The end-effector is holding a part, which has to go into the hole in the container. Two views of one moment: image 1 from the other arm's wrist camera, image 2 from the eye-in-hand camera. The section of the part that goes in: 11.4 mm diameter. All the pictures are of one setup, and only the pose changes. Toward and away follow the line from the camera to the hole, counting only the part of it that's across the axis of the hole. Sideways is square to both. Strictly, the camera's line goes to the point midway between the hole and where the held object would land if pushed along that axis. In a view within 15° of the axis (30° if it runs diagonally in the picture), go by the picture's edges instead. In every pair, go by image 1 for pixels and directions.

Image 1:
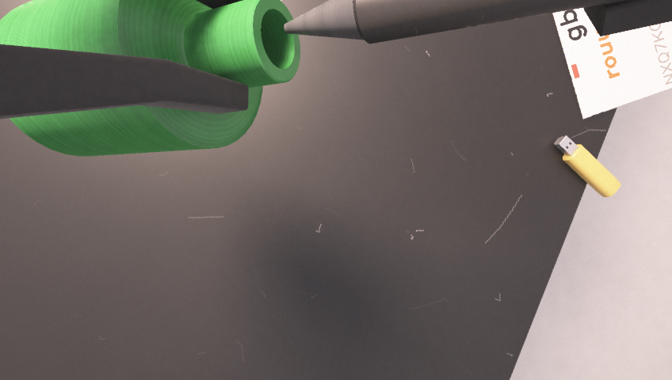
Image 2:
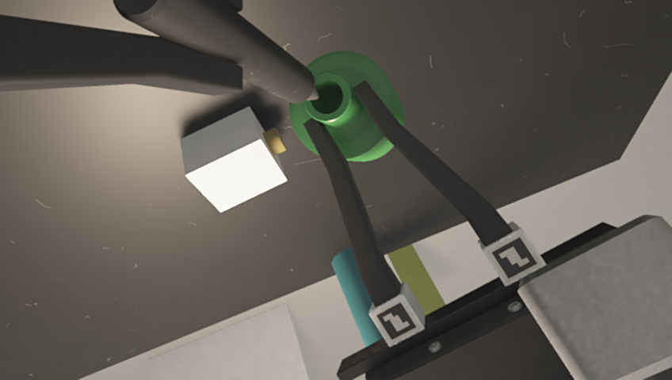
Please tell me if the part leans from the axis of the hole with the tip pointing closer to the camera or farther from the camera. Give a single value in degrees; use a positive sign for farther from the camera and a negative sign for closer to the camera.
-4
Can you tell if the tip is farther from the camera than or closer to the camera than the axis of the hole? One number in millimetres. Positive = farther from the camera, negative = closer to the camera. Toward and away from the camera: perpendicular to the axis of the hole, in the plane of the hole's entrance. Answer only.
3.7
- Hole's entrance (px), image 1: [278, 39]

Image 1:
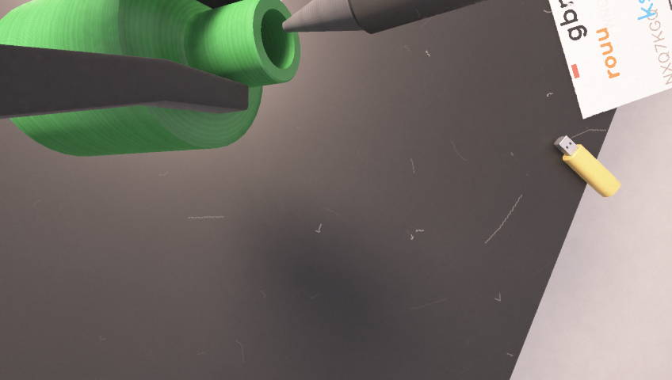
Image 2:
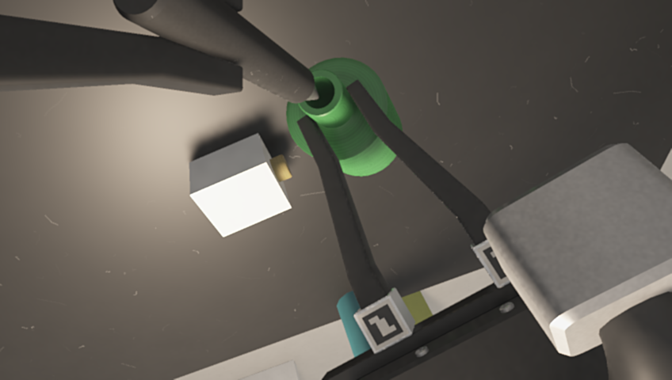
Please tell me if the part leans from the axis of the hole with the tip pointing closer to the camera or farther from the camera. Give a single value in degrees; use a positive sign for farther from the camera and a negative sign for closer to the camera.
3
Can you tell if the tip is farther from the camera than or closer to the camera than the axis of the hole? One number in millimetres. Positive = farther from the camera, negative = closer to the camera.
-1.6
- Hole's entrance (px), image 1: [278, 39]
